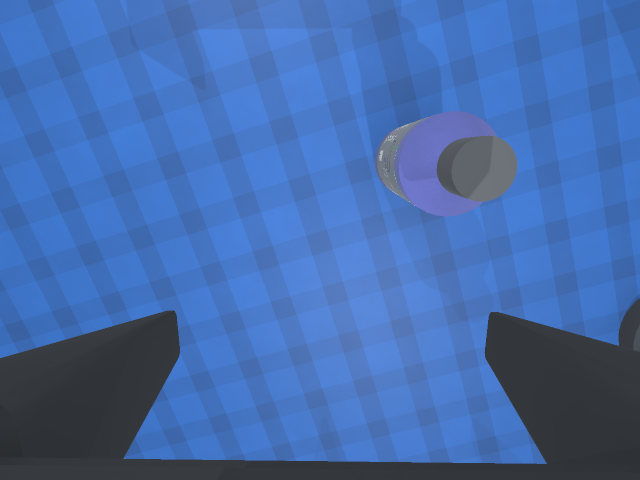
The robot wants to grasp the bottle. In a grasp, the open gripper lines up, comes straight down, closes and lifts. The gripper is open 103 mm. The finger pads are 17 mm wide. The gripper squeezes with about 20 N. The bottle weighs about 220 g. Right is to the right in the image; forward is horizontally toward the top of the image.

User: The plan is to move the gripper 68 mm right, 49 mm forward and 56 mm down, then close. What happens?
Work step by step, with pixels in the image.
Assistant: Open fingertips: (367, 174) and (600, 174)
Their height above the table: 144 mm
Way in: clear.
The fingers overlap it by 5 mm from their tips.
Width at the pads: 27 mm
Once gripped, the pads press on it head-on.
Weight: about 220 g
Center of mass: (429, 163), 3 mm horizontally from the middle of where it's gripped
The pads can hold that.
Answer: It's held firmly, and lifts cleanly.

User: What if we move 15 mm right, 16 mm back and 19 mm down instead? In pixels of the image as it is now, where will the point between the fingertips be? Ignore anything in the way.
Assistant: (369, 347)

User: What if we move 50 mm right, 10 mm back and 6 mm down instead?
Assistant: (470, 352)
